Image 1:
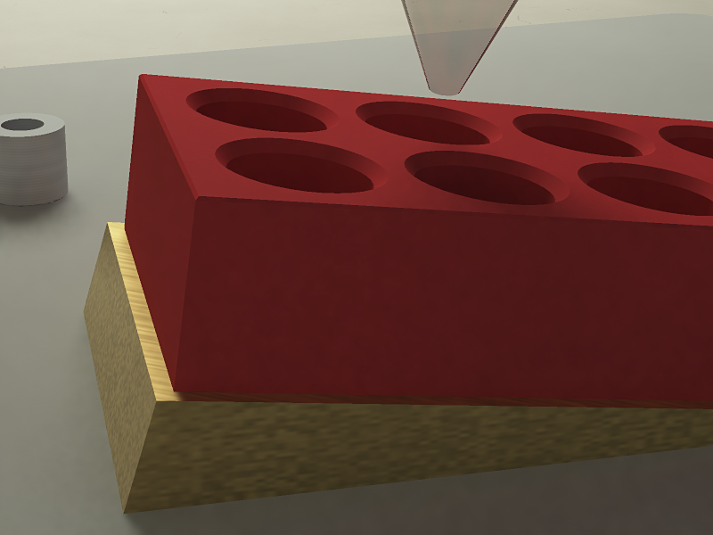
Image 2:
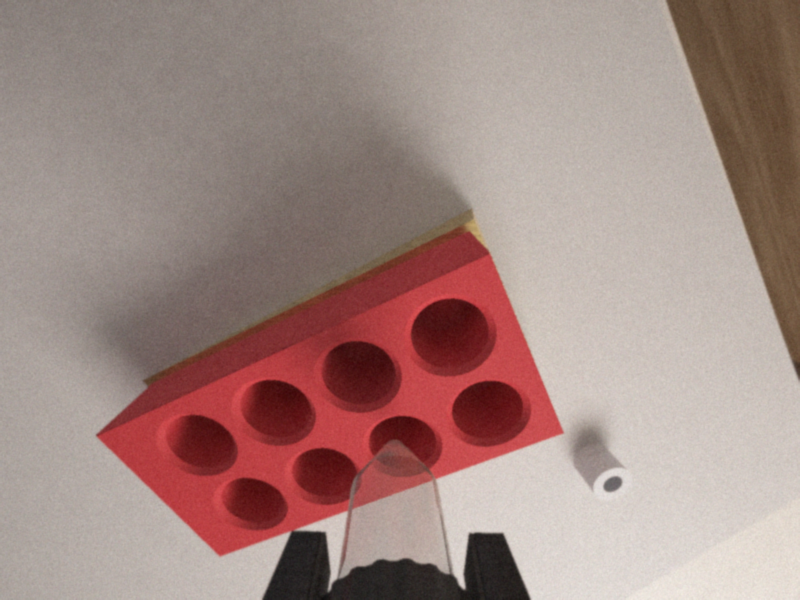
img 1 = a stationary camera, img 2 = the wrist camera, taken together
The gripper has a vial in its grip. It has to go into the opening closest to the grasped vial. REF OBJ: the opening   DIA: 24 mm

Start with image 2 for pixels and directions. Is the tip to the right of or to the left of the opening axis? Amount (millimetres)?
left, 3 mm
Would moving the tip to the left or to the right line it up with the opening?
right
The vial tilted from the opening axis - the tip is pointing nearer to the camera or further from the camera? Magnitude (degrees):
further, 11°
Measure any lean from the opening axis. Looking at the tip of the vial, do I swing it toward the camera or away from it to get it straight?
Toward
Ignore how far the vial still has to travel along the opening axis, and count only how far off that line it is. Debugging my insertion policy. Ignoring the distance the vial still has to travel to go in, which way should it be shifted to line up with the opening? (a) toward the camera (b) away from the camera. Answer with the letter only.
b
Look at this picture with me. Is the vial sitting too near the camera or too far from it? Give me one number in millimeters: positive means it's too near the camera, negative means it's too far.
+8 mm
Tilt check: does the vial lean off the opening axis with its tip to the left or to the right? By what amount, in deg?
left, 1°
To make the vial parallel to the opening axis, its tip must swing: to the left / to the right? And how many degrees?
right, 1°
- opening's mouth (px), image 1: x=429, y=122
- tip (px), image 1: x=444, y=89
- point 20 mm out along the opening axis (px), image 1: x=447, y=16
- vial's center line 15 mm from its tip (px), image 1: x=455, y=9
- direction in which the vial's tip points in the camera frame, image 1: [-0.09, 0.85, 0.51]
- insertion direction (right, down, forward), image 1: [-0.15, 0.93, 0.35]
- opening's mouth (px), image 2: x=402, y=447
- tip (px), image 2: x=394, y=448
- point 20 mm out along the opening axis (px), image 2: x=402, y=497
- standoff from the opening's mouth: 9 mm
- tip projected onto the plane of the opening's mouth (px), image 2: x=394, y=429
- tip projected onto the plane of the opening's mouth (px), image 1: x=436, y=134
